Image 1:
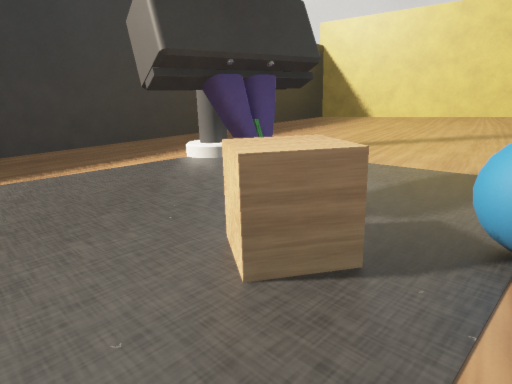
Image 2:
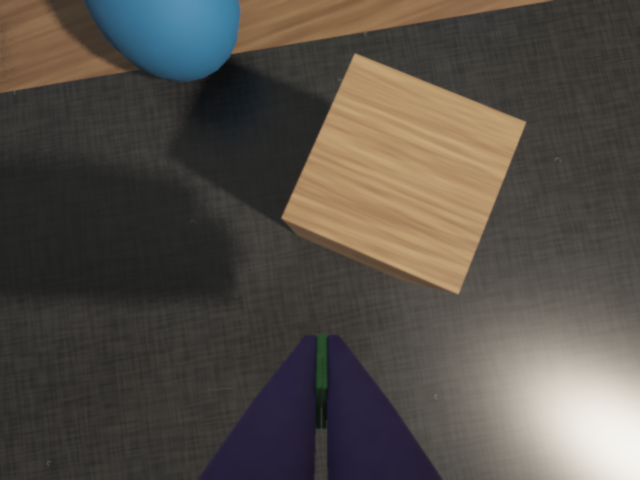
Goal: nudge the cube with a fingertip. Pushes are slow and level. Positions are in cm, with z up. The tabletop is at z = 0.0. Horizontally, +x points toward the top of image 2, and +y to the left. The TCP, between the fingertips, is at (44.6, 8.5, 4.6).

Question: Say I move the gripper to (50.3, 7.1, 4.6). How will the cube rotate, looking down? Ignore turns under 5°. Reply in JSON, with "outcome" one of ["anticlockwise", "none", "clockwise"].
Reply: {"outcome": "clockwise"}
